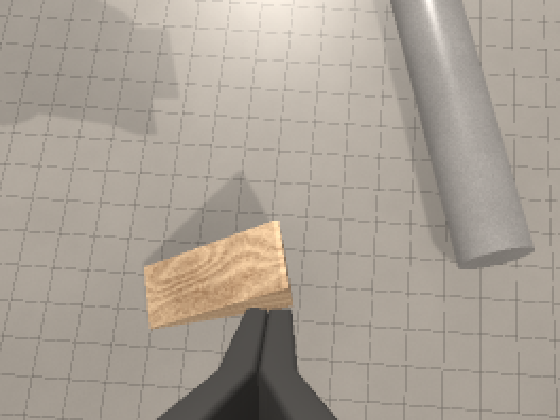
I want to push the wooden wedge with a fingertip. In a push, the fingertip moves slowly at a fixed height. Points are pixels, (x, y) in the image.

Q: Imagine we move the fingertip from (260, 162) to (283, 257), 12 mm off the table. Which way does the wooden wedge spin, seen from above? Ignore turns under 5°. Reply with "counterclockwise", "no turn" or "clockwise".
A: clockwise
